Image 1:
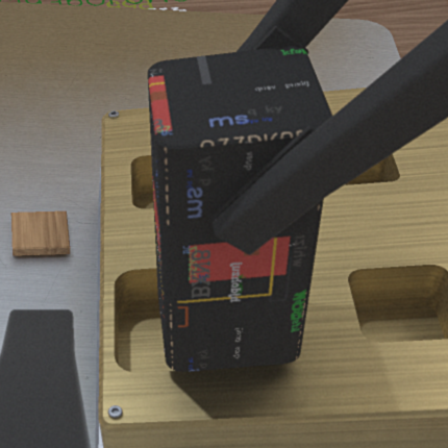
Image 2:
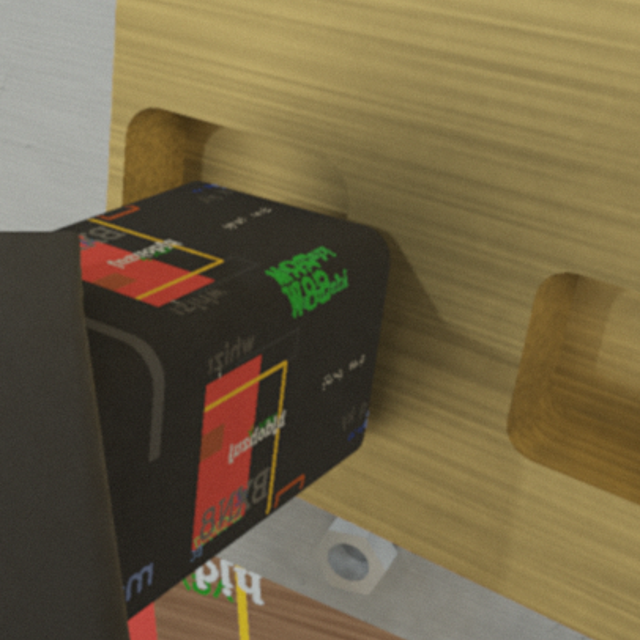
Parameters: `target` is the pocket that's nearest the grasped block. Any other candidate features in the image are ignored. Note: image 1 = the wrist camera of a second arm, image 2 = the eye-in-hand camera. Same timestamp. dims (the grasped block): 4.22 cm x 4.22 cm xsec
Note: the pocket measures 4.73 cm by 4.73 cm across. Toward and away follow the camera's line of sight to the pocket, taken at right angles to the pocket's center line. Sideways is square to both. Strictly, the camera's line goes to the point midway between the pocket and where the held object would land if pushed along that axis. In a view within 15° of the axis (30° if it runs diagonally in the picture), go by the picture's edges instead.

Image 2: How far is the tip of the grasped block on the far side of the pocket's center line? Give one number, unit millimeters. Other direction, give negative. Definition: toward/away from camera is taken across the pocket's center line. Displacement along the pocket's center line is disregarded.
-5.4
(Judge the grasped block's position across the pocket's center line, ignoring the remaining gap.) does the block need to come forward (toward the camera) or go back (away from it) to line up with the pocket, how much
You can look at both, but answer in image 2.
back, 5.4 mm
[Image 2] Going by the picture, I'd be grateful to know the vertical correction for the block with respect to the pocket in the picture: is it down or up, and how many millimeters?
Up, 14.0 mm
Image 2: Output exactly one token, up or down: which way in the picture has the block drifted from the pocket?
down
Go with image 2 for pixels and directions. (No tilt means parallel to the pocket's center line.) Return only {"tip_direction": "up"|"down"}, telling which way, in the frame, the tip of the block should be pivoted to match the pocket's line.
{"tip_direction": "up"}
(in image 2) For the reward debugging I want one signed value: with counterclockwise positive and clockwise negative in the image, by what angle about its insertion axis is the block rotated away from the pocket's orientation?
2°
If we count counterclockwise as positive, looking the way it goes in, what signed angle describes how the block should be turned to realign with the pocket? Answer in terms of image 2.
-2°
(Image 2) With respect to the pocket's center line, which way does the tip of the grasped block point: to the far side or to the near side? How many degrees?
Far side, 2°
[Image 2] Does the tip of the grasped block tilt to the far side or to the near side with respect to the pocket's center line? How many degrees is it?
Far side, 2°
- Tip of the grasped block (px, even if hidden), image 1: (225, 321)
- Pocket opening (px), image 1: (183, 315)
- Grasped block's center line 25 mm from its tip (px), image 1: (228, 263)
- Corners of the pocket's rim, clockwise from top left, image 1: (113, 270), (246, 261), (262, 366), (114, 373)
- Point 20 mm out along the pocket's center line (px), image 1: (182, 273)
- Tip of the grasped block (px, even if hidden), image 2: (270, 315)
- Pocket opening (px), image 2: (221, 252)
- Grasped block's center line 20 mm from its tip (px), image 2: (204, 349)
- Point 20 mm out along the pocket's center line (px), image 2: (154, 286)
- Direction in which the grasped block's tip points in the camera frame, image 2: [0.66, -0.26, 0.70]
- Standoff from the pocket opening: 3.5 mm
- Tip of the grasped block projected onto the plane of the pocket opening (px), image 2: (280, 308)
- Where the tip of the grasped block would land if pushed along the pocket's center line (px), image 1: (225, 327)
